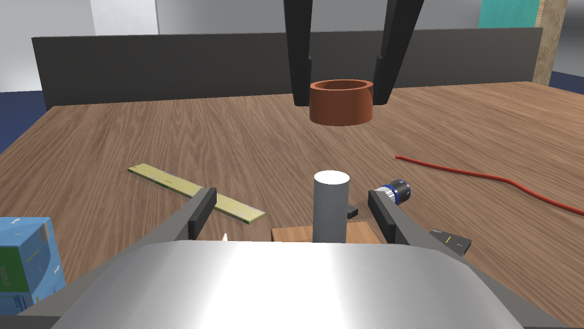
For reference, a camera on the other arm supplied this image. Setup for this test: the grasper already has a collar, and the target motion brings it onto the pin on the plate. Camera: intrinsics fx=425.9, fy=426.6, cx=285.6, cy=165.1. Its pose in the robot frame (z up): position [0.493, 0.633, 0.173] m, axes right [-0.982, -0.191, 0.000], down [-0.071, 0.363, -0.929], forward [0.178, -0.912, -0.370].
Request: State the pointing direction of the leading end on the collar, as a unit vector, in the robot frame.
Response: [-0.05, 0.02, -1.00]
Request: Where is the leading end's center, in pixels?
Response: [340, 118]
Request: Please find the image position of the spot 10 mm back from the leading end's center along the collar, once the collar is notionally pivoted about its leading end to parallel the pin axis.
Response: [341, 101]
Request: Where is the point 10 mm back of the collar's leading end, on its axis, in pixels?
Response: [340, 101]
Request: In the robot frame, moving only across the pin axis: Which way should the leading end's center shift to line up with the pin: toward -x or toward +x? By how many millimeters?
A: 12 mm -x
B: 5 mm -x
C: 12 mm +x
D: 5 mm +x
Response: D
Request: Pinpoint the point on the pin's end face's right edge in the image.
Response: [349, 178]
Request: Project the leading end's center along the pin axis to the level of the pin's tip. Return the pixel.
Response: [337, 185]
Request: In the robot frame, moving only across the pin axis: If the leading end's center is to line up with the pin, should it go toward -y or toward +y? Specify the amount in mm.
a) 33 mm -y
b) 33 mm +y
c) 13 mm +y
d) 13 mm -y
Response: d
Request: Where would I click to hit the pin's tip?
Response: [331, 177]
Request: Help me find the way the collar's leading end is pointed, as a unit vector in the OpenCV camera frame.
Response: [0.05, 0.94, 0.34]
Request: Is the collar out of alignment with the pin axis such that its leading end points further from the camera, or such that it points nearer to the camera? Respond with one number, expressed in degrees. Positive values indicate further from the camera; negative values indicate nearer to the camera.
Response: -1.2
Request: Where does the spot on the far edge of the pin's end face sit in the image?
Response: [332, 170]
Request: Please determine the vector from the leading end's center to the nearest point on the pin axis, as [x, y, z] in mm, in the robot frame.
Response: [4.8, -12.9, 0.0]
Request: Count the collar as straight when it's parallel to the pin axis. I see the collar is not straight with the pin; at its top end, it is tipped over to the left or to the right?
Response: It is tipped to the left.
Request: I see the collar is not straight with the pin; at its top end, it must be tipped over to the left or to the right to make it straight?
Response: It must be tipped to the right.
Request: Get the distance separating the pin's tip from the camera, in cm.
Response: 28.5 cm
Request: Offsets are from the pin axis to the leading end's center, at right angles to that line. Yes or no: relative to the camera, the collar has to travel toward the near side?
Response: No
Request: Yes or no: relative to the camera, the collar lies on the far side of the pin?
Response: No
